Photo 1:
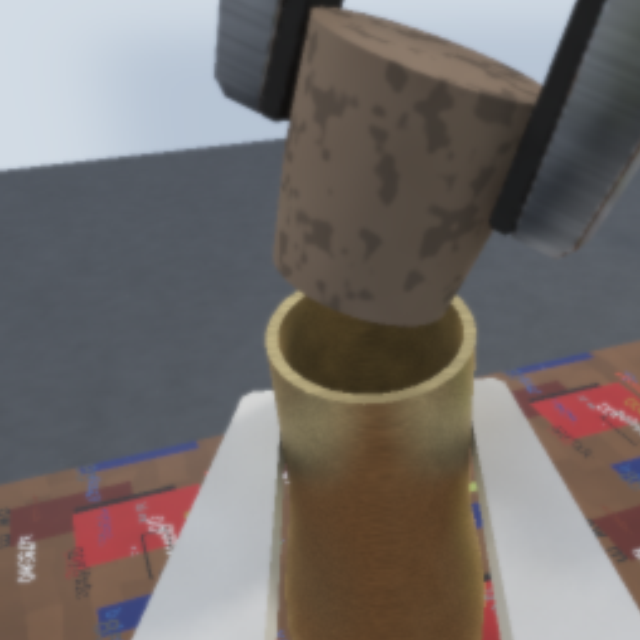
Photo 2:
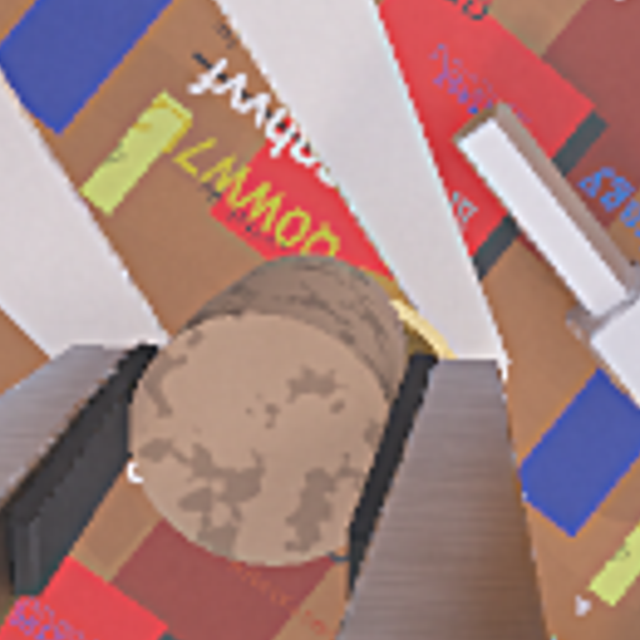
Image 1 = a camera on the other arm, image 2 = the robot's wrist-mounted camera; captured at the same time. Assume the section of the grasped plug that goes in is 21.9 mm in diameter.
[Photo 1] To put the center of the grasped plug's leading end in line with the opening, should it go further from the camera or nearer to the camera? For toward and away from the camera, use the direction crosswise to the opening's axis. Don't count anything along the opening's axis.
Further
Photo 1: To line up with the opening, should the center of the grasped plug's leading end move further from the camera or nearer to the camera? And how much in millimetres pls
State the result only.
Further, 8 mm
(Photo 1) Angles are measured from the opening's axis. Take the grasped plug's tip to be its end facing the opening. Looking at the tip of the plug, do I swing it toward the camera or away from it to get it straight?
Away
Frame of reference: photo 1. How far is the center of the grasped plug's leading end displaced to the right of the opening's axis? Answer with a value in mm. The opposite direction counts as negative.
-1
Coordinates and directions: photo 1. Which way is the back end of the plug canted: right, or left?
It's canted right.
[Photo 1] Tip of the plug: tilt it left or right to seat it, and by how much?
Right by 20°
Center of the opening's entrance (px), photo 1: x=371, y=330
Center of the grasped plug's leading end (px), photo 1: x=361, y=278
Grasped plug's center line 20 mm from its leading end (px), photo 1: x=425, y=86
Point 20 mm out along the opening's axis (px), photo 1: x=363, y=182
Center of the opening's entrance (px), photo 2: x=347, y=413
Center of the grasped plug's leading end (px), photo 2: x=310, y=344
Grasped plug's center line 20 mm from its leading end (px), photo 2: x=268, y=427
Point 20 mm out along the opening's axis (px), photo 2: x=353, y=425
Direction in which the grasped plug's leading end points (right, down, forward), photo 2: [0.11, -0.26, 0.96]
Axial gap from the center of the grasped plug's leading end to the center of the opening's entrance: 14 mm
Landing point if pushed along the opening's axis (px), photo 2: x=309, y=341
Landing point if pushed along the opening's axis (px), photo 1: x=368, y=377
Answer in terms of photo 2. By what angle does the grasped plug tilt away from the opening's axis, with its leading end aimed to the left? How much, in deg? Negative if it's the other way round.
-11
